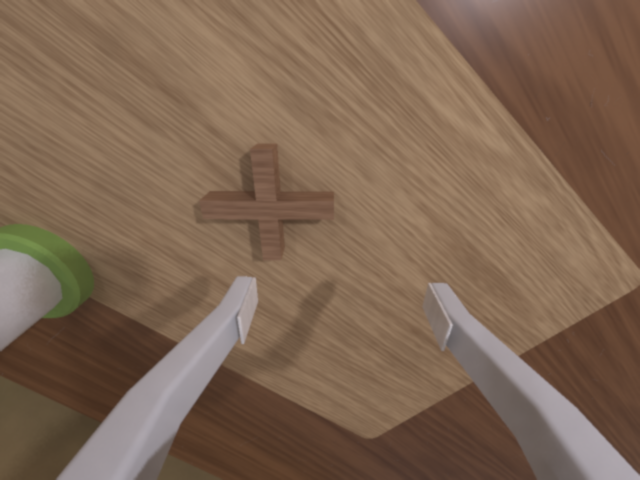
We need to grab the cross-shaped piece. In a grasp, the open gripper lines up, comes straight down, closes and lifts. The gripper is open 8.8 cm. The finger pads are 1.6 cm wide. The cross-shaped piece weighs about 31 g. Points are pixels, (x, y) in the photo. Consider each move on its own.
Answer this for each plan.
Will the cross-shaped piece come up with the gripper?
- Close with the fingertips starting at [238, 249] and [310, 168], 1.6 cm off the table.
Yes.
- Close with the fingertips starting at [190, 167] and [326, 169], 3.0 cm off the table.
No.
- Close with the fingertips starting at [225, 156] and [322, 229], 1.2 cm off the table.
Yes.
